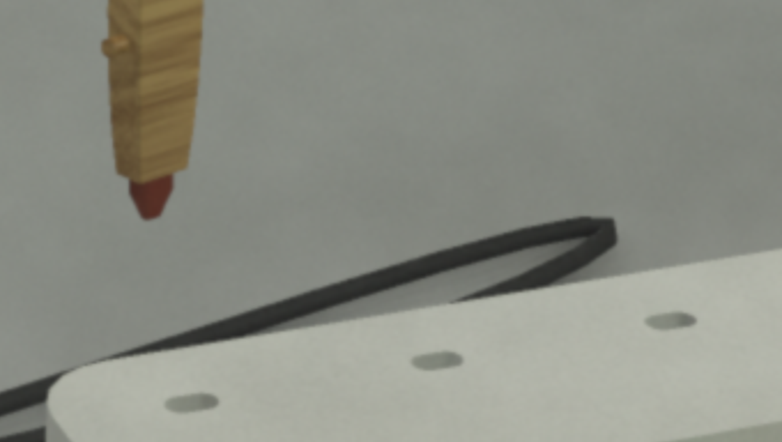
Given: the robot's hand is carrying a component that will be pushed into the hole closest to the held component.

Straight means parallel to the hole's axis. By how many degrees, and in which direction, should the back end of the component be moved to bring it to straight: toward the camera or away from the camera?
3°, toward the camera

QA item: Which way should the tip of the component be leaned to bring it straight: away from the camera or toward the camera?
The tip should be leaned 3° away from the camera.

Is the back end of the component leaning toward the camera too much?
No

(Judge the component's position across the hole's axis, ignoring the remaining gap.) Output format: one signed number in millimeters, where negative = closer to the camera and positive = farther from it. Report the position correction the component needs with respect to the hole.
-6.0

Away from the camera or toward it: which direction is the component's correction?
Toward the camera.

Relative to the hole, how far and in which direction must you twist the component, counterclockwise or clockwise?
Twist it 20° clockwise.

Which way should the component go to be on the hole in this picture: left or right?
right

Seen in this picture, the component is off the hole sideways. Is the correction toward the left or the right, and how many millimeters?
Toward the right, 5.3 mm

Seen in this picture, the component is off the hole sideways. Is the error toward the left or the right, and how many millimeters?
Toward the left, 5.3 mm
